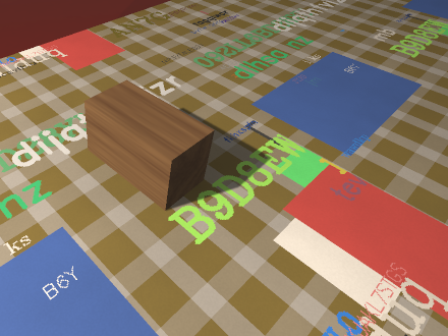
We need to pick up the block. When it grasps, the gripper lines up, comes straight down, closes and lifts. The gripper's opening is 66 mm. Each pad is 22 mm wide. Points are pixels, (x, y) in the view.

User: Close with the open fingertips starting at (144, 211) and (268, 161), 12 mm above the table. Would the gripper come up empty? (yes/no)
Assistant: yes
